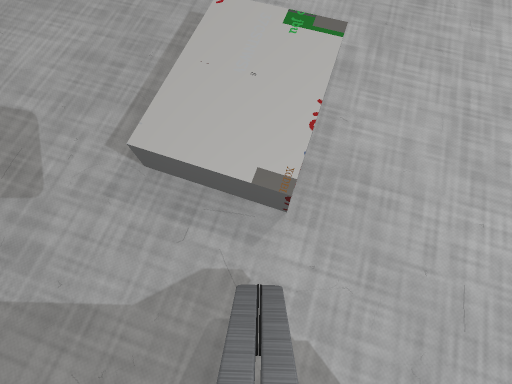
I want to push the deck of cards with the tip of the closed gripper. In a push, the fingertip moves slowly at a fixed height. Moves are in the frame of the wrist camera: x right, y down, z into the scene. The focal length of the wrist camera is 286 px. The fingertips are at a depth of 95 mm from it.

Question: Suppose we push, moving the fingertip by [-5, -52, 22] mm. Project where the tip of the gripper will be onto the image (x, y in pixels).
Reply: [245, 143]

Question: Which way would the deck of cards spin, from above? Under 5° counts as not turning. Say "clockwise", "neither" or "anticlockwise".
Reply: neither
